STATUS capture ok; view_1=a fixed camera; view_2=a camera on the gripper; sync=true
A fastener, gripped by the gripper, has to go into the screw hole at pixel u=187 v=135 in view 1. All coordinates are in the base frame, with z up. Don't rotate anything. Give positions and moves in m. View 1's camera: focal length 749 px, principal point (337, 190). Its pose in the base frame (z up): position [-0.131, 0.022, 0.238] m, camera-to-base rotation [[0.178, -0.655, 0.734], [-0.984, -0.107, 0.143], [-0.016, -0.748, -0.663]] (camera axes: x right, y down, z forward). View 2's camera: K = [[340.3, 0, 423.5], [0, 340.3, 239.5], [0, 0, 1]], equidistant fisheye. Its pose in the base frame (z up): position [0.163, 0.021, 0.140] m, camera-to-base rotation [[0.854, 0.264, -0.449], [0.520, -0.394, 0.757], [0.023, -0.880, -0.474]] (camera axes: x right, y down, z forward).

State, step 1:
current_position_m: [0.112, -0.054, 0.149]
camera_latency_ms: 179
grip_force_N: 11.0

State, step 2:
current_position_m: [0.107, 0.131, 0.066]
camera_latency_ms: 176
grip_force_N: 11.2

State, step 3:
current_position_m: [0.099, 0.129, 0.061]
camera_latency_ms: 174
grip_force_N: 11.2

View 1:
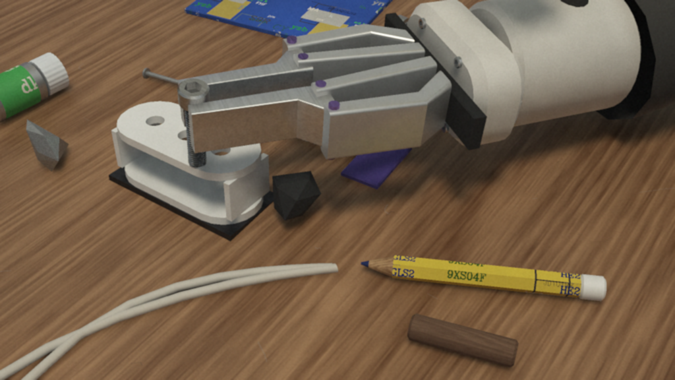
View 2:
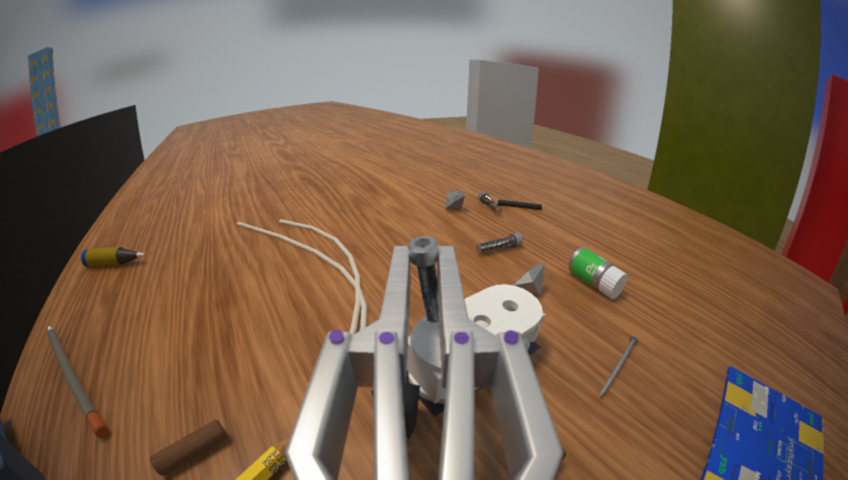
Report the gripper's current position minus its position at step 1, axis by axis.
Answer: [-0.013, 0.183, -0.088]
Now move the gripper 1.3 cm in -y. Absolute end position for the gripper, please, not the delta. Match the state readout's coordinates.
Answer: [0.099, 0.116, 0.061]
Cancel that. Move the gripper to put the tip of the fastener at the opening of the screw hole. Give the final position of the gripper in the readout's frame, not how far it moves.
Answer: [0.119, 0.141, 0.059]
